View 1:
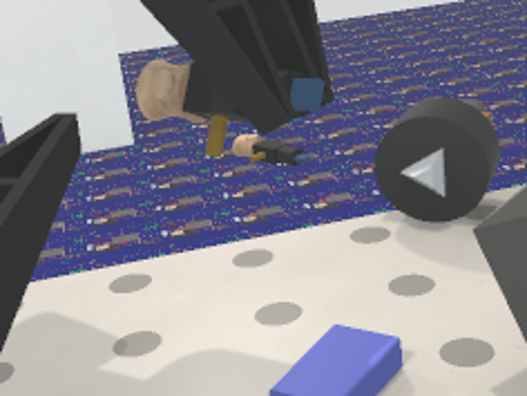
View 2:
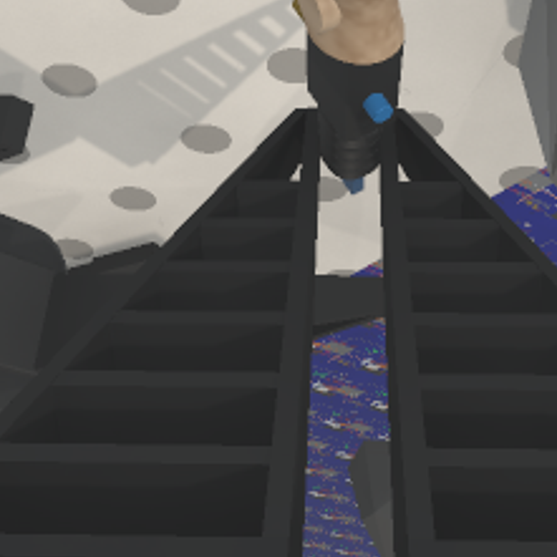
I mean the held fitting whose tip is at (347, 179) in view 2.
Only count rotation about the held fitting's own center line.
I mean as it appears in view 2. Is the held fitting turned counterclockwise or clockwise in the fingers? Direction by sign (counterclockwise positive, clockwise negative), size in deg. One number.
29.9
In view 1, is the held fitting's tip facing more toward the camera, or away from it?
Toward
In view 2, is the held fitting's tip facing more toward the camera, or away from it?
Away
